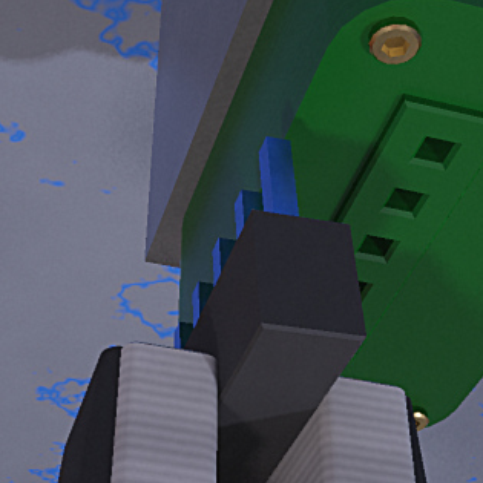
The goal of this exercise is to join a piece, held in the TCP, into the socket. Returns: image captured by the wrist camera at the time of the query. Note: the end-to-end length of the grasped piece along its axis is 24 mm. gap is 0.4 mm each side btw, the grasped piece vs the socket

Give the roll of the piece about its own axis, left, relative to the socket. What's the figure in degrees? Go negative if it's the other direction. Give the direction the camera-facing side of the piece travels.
0
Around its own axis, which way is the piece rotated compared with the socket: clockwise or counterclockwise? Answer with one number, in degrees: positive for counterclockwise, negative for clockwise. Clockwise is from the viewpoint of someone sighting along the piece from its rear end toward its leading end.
0
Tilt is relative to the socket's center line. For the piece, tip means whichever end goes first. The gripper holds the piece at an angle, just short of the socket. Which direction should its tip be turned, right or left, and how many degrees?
Right, 3 degrees
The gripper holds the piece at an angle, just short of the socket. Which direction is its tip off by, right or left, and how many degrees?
Left, 3 degrees
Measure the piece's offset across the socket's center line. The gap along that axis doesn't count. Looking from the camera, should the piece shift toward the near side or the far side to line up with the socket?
Far side
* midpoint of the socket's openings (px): (376, 249)
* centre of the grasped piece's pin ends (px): (226, 245)
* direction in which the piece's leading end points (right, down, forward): [-0.05, -0.75, 0.66]
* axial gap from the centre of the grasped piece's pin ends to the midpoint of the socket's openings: 4.0 mm
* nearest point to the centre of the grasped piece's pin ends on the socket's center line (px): (379, 277)
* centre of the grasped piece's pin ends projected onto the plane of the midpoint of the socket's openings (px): (226, 217)
